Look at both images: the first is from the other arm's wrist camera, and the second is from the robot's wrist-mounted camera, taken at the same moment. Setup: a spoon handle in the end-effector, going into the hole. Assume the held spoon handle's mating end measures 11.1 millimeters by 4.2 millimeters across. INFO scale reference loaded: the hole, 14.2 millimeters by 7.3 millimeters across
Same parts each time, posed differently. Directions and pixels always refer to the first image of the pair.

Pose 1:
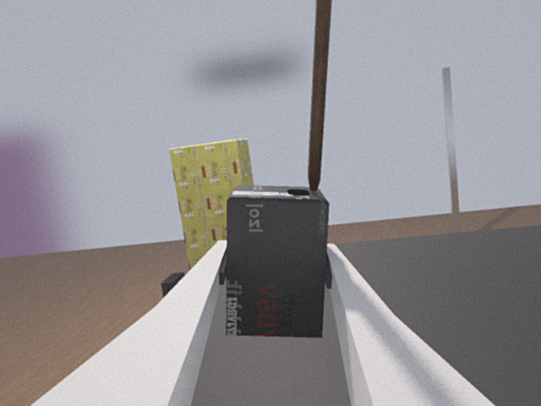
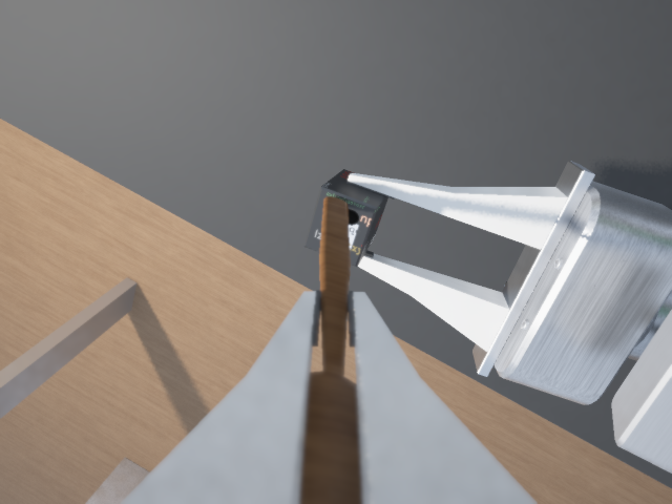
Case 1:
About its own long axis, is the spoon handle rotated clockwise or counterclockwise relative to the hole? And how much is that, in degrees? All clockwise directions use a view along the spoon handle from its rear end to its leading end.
Clockwise, 3 degrees
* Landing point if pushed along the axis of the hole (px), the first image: [313, 190]

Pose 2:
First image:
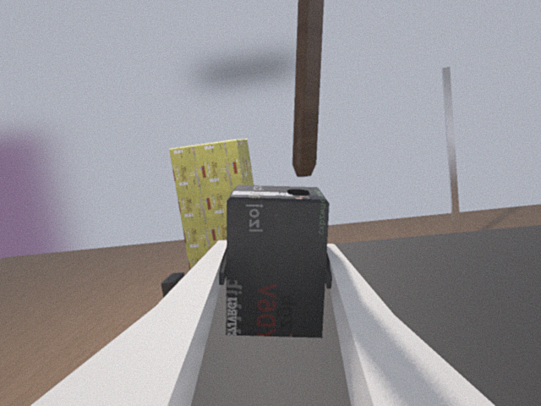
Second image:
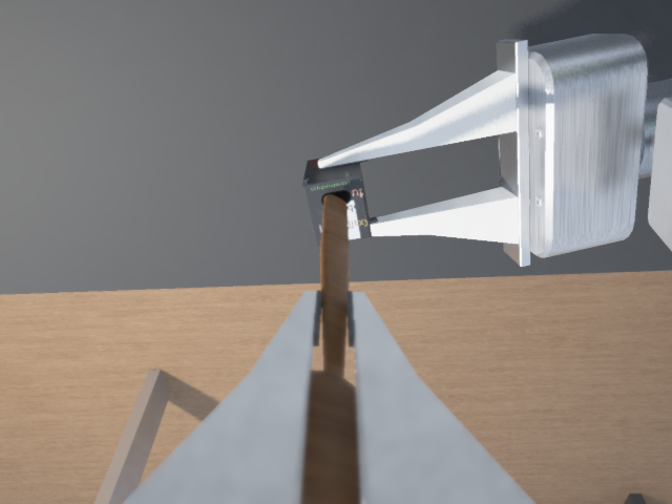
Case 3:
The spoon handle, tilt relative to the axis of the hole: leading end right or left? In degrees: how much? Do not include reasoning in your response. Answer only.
0 degrees
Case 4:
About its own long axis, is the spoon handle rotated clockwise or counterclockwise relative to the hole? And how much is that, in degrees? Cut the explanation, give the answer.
Clockwise, 38 degrees
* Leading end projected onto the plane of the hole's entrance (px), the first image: [303, 192]

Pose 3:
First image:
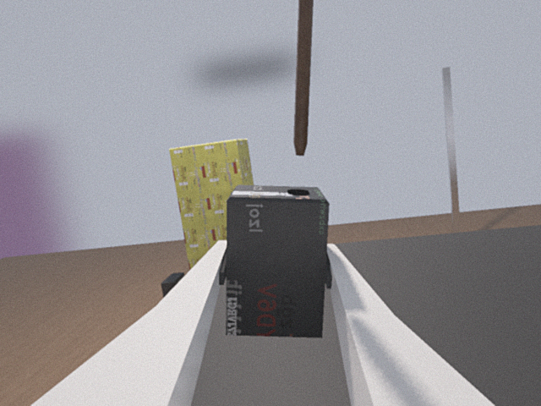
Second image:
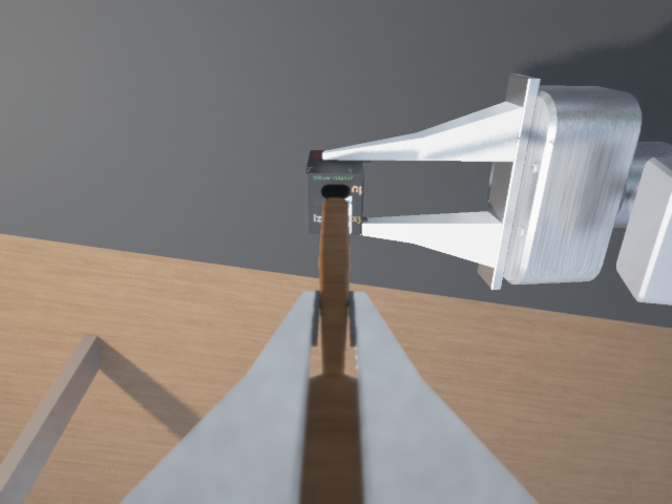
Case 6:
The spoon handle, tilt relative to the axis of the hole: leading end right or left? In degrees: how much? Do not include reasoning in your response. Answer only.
0 degrees
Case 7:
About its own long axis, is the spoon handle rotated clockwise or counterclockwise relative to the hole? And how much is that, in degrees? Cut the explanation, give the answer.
0 degrees
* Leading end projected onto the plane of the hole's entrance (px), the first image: [298, 192]

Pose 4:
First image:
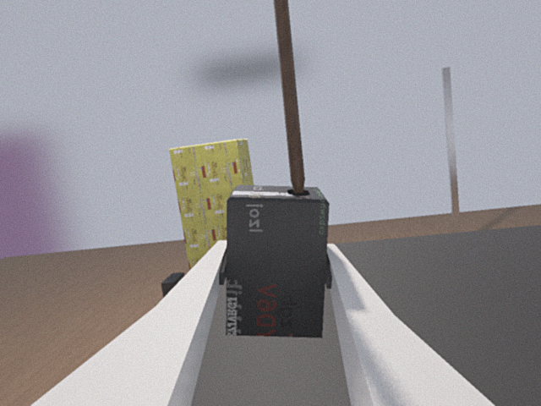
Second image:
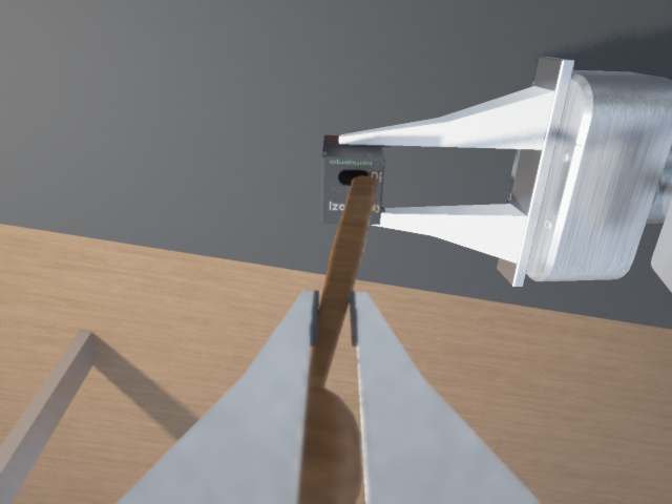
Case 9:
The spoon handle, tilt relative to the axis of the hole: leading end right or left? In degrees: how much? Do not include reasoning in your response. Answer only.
Right, 8 degrees
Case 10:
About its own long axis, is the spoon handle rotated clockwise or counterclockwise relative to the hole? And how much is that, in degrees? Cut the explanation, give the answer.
Counterclockwise, 1 degree
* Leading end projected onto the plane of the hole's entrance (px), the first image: [298, 194]
